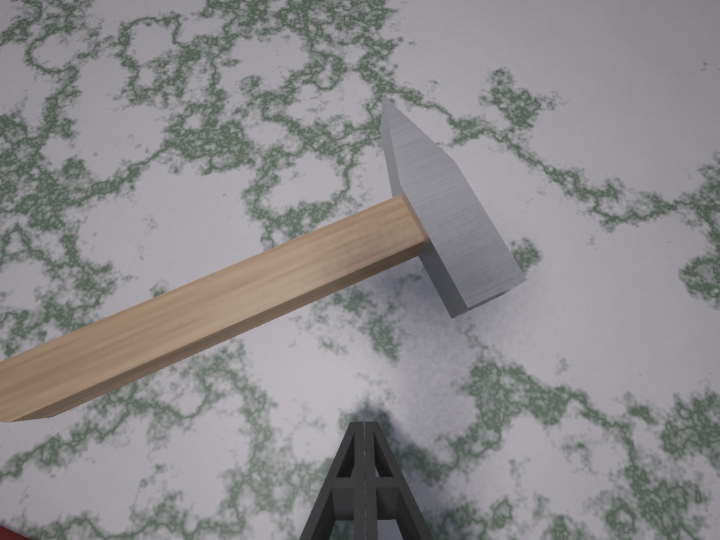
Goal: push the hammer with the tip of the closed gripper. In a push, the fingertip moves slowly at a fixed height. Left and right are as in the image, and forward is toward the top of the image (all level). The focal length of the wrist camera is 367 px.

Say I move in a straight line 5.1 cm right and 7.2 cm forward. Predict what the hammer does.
It slides, and turns counterclockwise by about 40° (seen from above).
